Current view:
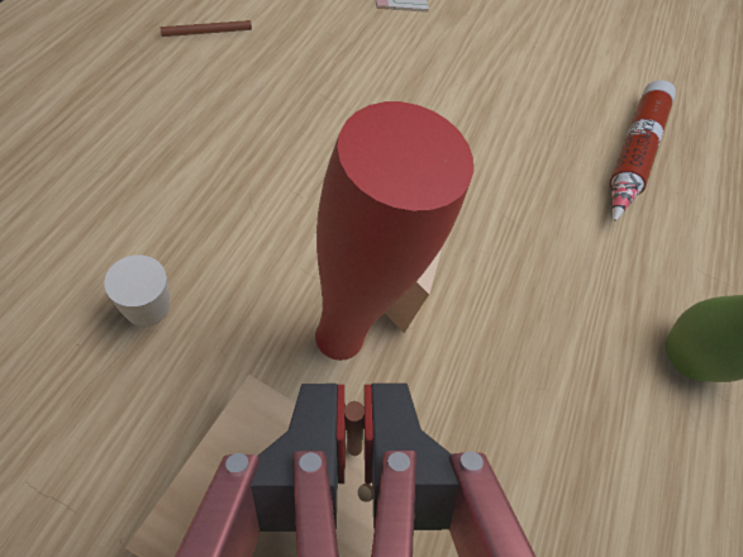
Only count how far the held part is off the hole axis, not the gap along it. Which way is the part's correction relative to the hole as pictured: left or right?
Right

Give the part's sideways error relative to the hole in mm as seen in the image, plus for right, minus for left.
-3.8 mm

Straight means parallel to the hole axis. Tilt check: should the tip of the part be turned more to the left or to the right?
left

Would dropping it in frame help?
Yes

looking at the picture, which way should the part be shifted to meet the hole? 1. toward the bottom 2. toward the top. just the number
1
